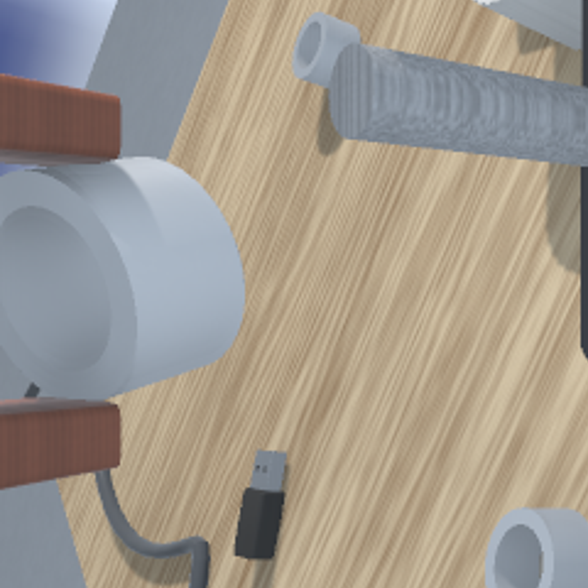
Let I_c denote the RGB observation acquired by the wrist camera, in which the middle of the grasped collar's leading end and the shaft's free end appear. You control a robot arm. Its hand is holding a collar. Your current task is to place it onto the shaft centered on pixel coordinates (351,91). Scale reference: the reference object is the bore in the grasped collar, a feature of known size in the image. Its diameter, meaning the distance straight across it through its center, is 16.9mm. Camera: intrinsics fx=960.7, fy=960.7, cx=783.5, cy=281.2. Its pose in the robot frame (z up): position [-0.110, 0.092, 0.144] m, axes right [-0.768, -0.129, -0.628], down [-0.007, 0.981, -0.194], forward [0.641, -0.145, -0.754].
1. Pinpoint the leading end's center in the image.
(166, 264)
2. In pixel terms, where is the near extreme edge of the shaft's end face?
(374, 90)
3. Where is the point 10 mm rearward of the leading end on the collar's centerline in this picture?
(72, 285)
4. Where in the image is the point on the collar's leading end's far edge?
(93, 260)
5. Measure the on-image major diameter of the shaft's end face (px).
97 px
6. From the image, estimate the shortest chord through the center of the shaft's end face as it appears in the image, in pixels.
45 px
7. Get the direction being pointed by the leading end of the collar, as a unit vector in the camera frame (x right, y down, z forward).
[0.36, -0.23, 0.90]
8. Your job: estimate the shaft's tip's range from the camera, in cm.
15.9 cm
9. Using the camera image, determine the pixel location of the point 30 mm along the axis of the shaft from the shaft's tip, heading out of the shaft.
(113, 54)
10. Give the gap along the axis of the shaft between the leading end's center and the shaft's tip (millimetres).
30.7 mm
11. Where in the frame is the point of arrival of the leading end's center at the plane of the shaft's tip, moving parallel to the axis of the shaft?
(424, 267)
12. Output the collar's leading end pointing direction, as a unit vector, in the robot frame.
[0.30, -0.40, -0.86]
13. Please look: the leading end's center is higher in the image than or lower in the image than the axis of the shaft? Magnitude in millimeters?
lower, 23.9 mm
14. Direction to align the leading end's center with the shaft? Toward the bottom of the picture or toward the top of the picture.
up
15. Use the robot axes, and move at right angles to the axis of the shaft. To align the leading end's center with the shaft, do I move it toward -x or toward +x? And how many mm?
+x, 20.9 mm
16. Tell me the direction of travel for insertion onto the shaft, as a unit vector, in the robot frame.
[0.00, -0.19, -0.98]
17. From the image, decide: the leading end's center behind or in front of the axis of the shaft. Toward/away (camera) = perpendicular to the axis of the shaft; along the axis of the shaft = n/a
in front
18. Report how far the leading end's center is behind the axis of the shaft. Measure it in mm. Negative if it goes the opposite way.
-23.6
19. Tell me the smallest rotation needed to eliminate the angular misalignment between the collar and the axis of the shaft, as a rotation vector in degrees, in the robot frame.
[13, 17, -3]
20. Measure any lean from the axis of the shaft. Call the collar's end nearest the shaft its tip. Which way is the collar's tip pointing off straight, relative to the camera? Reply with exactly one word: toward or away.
away
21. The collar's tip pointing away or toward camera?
away
